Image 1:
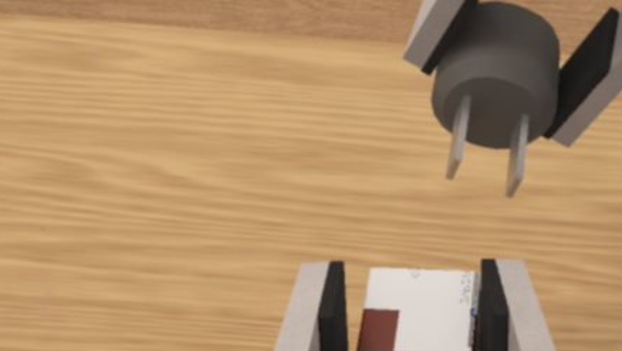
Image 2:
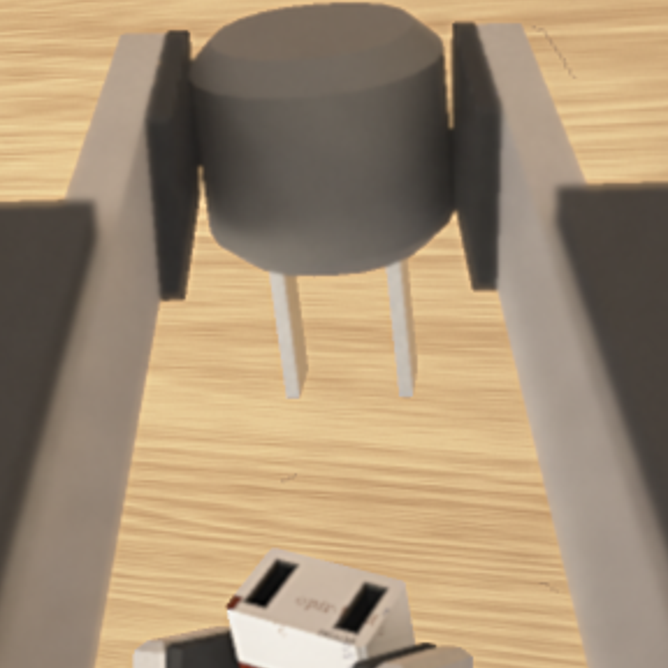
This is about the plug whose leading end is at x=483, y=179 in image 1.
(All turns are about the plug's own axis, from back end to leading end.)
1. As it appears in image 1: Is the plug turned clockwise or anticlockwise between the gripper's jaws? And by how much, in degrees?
9° anticlockwise
